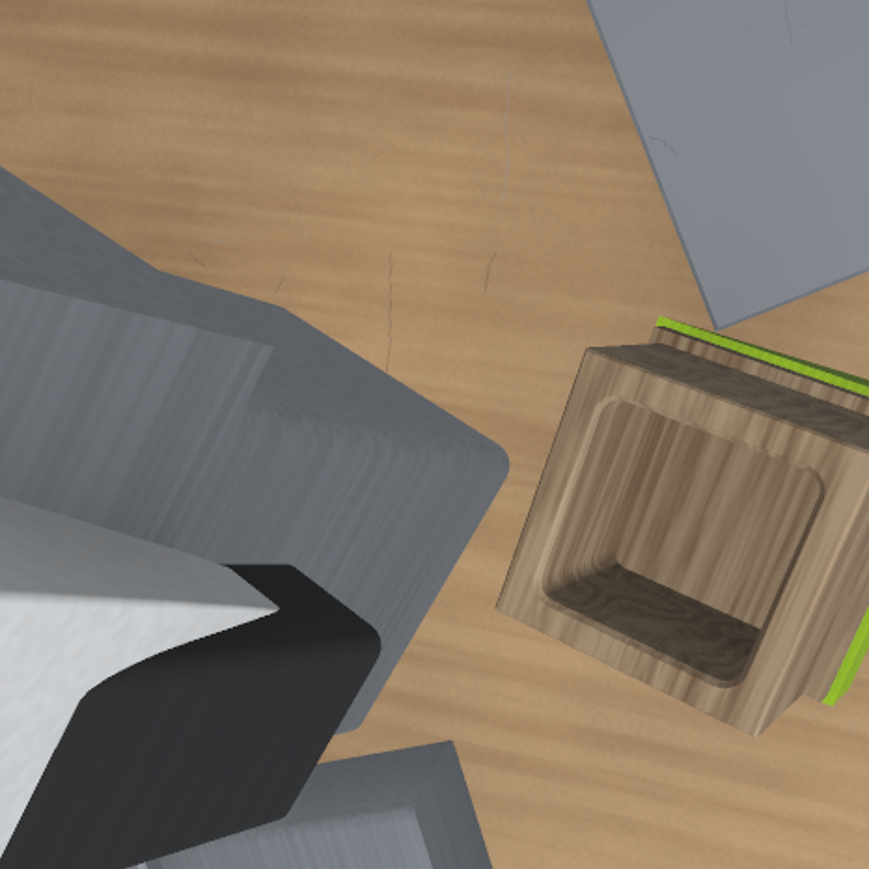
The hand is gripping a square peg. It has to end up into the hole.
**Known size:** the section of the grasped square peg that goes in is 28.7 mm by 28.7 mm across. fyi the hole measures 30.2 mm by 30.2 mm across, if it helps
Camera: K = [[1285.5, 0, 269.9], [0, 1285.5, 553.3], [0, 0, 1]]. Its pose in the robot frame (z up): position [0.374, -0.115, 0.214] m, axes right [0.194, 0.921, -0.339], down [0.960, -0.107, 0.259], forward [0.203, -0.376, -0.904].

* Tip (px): (309, 515)
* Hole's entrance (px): (668, 540)
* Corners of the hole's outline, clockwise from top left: (605, 394), (825, 478), (733, 689), (533, 593)
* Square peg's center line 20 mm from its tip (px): (172, 508)
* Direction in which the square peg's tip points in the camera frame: [0.55, 0.00, 0.84]
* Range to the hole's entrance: 18.0 cm
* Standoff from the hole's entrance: 74.3 mm
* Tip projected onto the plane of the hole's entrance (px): (615, 445)

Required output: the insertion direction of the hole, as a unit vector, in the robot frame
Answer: [0.13, 0.25, -0.96]

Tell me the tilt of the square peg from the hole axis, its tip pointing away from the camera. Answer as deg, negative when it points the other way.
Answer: 5

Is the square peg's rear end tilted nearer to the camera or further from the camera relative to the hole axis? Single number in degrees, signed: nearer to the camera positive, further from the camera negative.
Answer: 5

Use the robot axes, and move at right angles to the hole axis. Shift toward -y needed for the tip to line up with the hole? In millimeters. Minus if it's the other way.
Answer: -5.5

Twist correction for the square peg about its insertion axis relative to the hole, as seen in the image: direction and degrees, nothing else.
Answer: counterclockwise 9°

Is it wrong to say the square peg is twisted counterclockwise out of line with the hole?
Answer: Yes

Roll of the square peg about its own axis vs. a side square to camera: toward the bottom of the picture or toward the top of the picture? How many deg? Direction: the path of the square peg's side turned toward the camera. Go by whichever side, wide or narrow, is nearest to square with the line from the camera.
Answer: 29° down

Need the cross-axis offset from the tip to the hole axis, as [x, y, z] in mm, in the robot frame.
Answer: [13.2, 5.5, 3.2]

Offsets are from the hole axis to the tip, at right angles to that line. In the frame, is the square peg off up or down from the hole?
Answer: up

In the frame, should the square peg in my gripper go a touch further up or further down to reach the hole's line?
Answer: down
